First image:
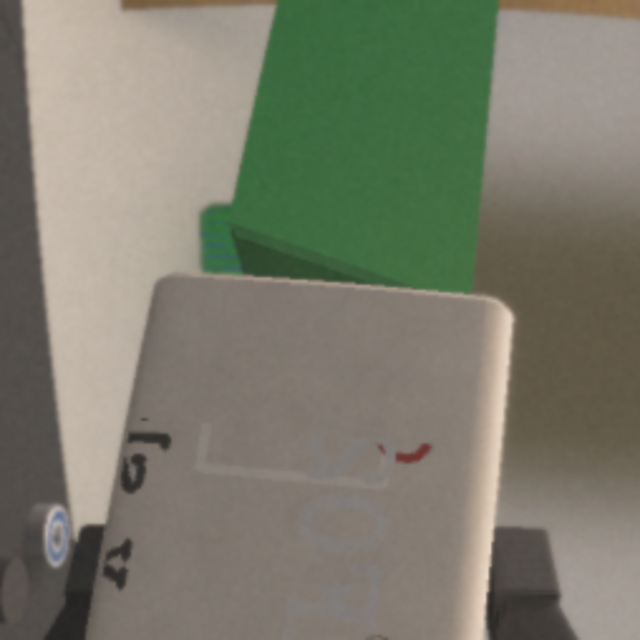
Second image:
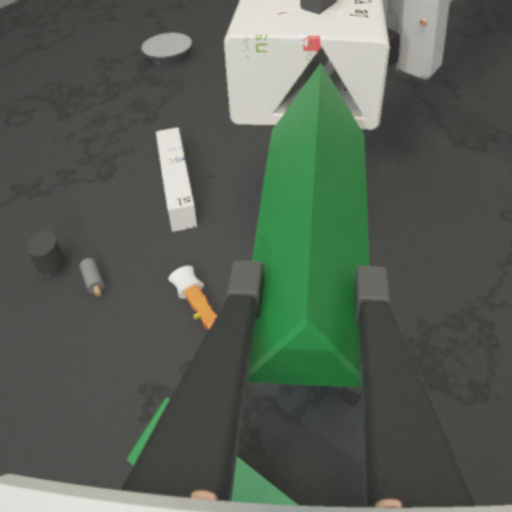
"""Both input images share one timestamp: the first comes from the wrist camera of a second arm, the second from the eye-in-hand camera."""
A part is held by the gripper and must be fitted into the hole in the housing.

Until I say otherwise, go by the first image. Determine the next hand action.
It's lined up and straight, so guide it straight in.
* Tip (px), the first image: [319, 301]
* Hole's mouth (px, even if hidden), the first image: [310, 365]
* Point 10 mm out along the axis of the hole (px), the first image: [319, 308]
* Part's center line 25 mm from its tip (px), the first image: [340, 171]
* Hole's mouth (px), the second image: [319, 94]
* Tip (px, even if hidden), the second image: [319, 108]
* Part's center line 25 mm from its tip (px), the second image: [316, 143]
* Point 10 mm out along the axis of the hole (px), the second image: [318, 106]
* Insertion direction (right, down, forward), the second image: [0.02, -0.82, 0.58]
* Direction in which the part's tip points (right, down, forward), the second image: [0.02, -0.82, 0.58]
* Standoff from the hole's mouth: 11.2 mm
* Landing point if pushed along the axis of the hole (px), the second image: [319, 94]
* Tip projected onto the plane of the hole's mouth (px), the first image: [309, 365]
